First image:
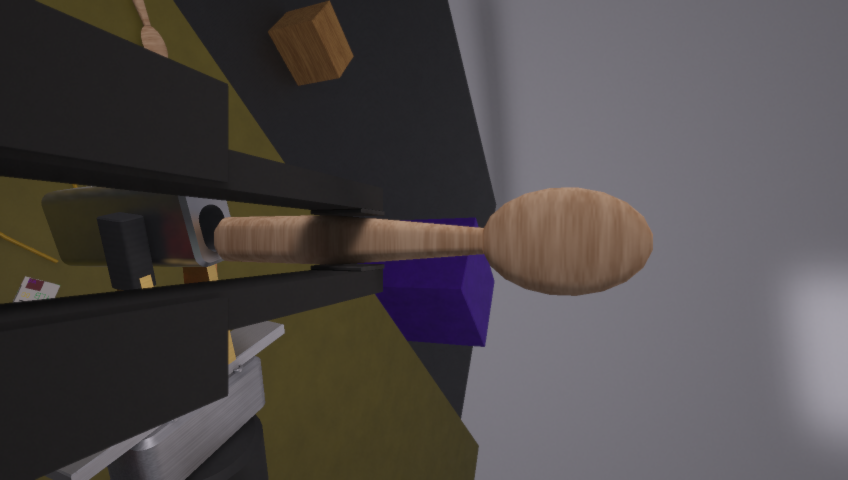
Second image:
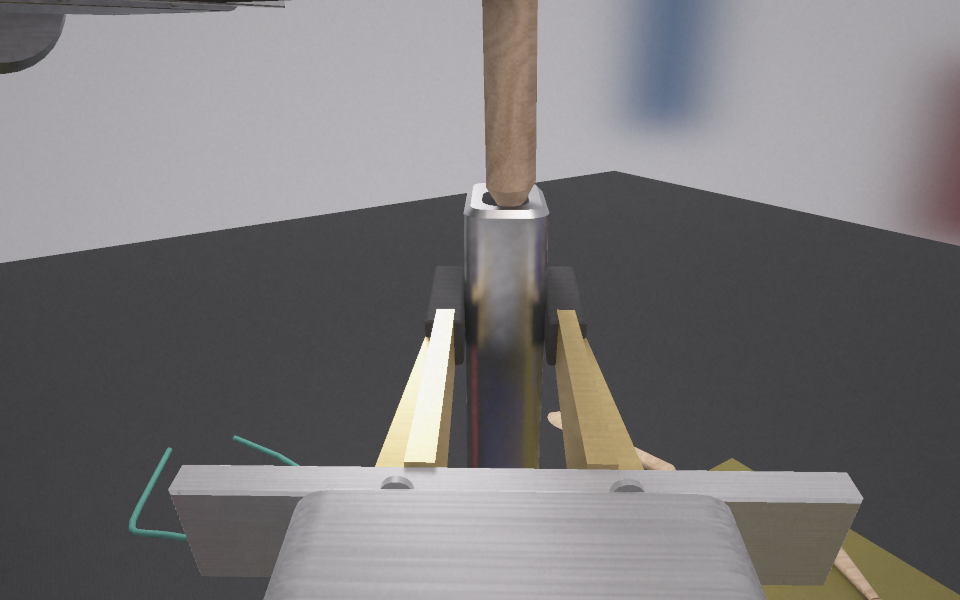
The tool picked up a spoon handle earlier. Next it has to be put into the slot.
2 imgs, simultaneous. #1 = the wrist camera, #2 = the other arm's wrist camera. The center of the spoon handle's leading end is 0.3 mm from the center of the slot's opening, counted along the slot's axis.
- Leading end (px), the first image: (220, 239)
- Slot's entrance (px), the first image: (214, 228)
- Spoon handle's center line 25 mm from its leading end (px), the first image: (275, 239)
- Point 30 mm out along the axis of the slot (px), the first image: (281, 225)
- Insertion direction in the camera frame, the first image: [-0.93, 0.02, 0.36]
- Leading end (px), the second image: (511, 201)
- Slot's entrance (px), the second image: (505, 197)
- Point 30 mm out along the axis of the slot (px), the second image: (507, 62)
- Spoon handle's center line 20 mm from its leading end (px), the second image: (511, 111)
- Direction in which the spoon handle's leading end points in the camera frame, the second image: [0.03, 0.92, 0.40]
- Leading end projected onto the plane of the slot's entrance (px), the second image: (511, 202)
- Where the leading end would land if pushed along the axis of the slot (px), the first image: (220, 239)

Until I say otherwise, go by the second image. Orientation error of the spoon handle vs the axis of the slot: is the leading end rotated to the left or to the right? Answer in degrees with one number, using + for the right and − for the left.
1.2

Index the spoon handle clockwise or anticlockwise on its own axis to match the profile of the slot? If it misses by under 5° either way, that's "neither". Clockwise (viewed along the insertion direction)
Anticlockwise

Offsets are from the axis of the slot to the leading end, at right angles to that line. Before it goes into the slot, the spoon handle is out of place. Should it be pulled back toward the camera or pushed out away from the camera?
Pushed out

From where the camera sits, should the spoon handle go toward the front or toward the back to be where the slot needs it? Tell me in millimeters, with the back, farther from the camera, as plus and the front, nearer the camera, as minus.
+4.5 mm

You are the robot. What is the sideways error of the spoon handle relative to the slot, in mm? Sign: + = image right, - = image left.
+1.5 mm

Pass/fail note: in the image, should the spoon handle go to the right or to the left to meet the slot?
To the left

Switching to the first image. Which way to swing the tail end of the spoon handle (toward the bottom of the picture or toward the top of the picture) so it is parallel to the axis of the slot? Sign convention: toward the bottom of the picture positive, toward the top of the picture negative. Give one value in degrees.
-1.4

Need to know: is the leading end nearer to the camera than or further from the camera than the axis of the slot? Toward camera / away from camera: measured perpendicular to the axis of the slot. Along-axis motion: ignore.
Further

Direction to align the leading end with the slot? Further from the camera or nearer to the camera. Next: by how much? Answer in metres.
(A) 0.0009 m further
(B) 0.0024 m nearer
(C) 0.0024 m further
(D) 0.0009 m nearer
B
